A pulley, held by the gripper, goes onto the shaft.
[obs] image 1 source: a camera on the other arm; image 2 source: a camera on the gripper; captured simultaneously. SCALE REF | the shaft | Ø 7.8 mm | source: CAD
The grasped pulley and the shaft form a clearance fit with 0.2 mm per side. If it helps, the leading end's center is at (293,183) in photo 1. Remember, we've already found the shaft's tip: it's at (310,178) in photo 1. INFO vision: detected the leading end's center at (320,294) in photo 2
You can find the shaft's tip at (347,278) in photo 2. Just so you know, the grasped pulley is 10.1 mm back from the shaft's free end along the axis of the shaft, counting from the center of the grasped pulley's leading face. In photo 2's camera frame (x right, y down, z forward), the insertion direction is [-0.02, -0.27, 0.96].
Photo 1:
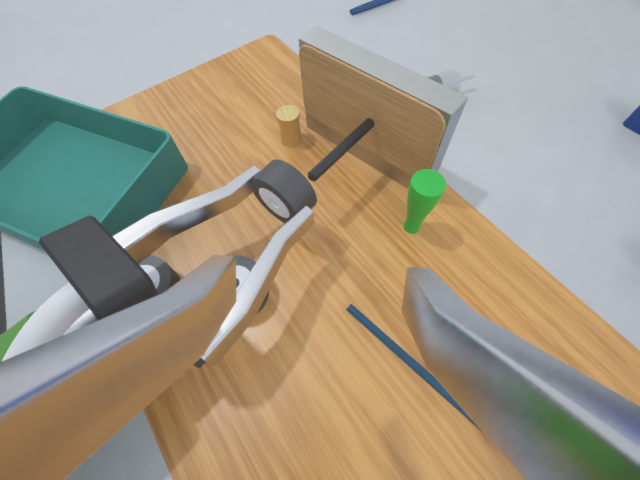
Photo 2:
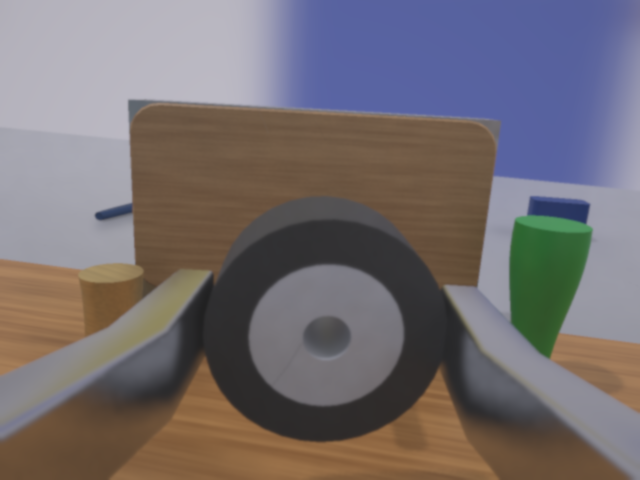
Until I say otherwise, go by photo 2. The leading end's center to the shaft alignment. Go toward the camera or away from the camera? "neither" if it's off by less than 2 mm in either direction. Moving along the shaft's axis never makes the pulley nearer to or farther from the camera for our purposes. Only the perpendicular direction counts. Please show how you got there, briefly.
Photo 2: leading end at (320,294), shaft at (347,278)
Photo 1: leading end at (293,183), shaft at (310,178)
Let g be the gap along the axis, d the offset away from photo 2's camera, and s the offset to the right in photo 2
s ≈ -5.9 mm
In photo 2 it looks 2.4 mm out along the axis: 0.33 g + 0.94 d + 0.07 s = 2.4
In photo 1 it looks 10.5 mm out along the axis: 0.9 g + 0.34 d - 0.27 s = 10.5
Solving: g = 10.1 mm, d = -0.6 mm
Final answer: neither
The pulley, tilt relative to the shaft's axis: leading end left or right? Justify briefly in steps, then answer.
Leading end at (320,294)
10 mm back along its center line: (323,314)
If it were straight, that would be at (320,314)
The difference has a component of 2.6 px right
At about 5.41 px/mm, that's 2.6 / 5.41 = 0.5 mm
Its tail end leans asin(0.5 / 10) = 3° that way, so its leading end points left
Final answer: Left
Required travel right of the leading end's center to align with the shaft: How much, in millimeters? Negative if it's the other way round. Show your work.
Leading end at (320,294), shaft at (347,278)
Gap along the axis ≈ 10.1 mm
Pushed straight on, it lands at (320,278)
Its miss has a component of 26.8 px left
Scale that way ≈ 4.51 px/mm
Offset = 26.8 / 4.51 = 5.9 mm
Final answer: 5.9
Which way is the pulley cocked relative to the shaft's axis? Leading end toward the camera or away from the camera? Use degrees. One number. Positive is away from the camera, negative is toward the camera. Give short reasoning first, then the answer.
Leading end at (320,294)
10 mm back along its center line: (323,314)
If it were straight, that would be at (320,314)
The difference has a component of 1.0 px away from the camera
At about 5.02 px/mm, that's 1.0 / 5.02 = 0.2 mm
Its tail end leans asin(0.2 / 10) = 1° that way, so its leading end points toward the camera
Final answer: -1
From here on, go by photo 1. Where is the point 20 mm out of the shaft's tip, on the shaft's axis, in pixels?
(289,197)
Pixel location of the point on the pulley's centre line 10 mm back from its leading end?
(283,193)
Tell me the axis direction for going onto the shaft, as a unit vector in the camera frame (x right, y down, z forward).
[0.65, -0.68, 0.33]
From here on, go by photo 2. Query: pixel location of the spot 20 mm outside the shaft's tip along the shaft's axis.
(353,314)
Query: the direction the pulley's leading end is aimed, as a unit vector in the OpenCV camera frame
[-0.06, -0.28, 0.96]
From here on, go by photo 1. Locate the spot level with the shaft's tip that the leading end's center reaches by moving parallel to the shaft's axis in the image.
(303,174)
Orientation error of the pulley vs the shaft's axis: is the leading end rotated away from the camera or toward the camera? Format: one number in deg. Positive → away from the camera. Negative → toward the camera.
1
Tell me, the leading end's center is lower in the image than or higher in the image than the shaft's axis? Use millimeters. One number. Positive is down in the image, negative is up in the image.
-5.0
